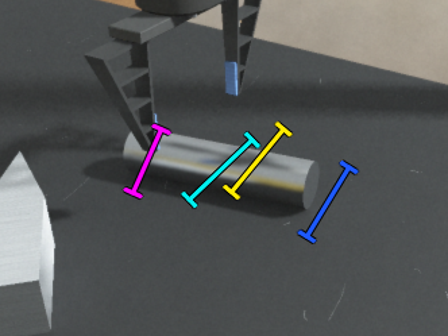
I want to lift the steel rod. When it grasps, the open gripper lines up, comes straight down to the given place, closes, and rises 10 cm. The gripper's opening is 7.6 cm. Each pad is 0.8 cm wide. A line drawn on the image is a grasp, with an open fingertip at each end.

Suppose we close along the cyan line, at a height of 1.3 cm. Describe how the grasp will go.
It's held firmly, and lifts cleanly.
